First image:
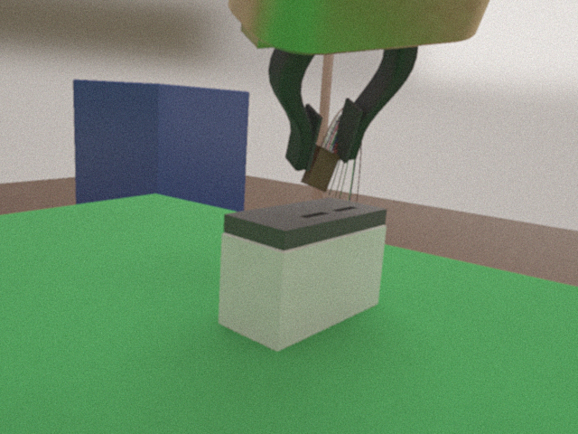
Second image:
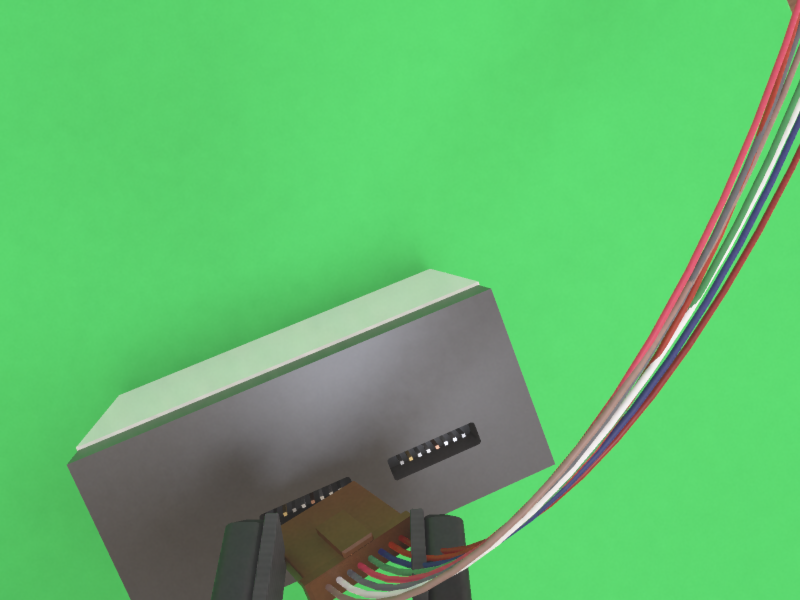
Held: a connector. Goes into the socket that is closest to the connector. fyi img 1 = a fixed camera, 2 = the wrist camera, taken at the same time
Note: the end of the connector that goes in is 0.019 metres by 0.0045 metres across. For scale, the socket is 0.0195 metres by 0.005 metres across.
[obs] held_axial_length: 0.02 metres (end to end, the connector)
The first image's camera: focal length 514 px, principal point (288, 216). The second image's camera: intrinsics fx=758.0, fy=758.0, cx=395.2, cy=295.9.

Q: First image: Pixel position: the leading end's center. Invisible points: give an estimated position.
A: (313, 187)
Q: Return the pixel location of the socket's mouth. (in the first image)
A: (314, 214)
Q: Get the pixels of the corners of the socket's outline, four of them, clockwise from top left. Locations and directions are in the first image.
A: (298, 216), (321, 211), (329, 213), (306, 218)
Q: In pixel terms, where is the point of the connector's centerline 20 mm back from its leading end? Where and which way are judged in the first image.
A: (327, 151)
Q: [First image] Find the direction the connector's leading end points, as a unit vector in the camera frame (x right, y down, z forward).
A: [-0.37, 0.93, 0.07]
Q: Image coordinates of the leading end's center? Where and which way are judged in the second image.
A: (314, 516)
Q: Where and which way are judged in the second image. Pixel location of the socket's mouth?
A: (308, 506)
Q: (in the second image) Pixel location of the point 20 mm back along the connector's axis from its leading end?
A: (364, 561)
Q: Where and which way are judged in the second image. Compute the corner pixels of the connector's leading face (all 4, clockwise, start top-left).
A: (264, 534), (354, 479), (361, 499), (273, 555)
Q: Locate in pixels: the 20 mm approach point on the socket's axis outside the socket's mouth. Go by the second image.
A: (315, 548)
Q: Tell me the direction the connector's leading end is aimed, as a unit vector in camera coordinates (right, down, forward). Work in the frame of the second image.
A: [-0.49, -0.11, 0.86]
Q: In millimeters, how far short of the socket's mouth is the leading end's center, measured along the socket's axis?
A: 13.9 mm
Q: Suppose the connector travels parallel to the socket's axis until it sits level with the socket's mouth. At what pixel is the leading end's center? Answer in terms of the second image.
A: (309, 490)
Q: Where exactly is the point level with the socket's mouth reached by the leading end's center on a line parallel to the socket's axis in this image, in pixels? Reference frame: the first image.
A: (311, 213)
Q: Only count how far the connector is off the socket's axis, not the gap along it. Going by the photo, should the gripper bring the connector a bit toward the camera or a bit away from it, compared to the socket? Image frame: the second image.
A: A bit away from the camera, 3.3 mm.
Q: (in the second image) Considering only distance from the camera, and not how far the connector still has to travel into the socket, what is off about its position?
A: It is too close to the camera
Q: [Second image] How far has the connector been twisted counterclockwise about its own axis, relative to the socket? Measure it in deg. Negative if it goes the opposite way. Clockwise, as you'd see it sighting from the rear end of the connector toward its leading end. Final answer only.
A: 0
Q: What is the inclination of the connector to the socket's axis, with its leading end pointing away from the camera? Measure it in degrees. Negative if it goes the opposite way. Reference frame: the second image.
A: -5
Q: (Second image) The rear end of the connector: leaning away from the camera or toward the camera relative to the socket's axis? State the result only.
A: away
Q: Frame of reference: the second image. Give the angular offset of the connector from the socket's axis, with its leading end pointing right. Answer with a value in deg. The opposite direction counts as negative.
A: -19
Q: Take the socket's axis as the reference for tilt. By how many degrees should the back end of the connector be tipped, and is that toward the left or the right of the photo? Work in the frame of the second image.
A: 19°, toward the left.
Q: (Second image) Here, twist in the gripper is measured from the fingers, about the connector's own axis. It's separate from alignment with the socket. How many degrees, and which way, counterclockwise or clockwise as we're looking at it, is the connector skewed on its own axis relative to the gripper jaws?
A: 19 degrees counterclockwise
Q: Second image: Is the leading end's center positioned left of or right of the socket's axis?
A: right
